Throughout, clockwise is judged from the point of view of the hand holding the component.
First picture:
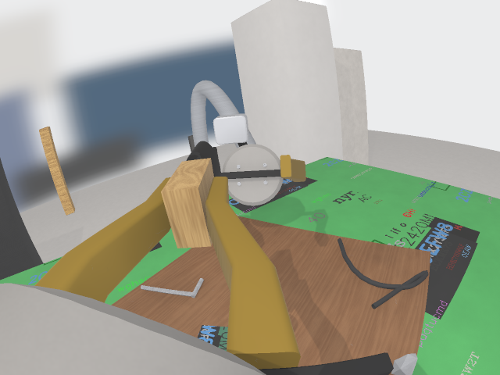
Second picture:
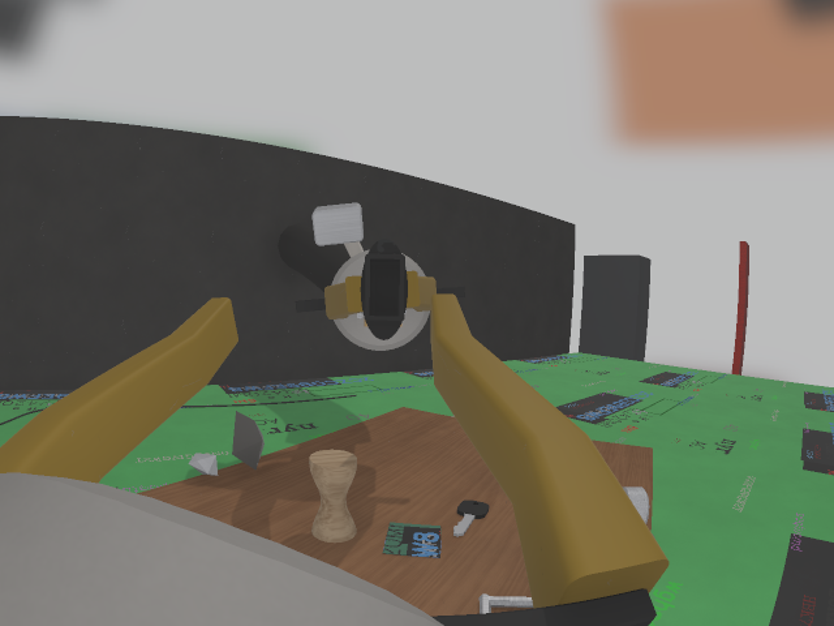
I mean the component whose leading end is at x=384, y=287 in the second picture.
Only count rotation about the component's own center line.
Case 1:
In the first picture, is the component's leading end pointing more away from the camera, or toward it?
Away
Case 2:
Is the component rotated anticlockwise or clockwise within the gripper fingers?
Anticlockwise
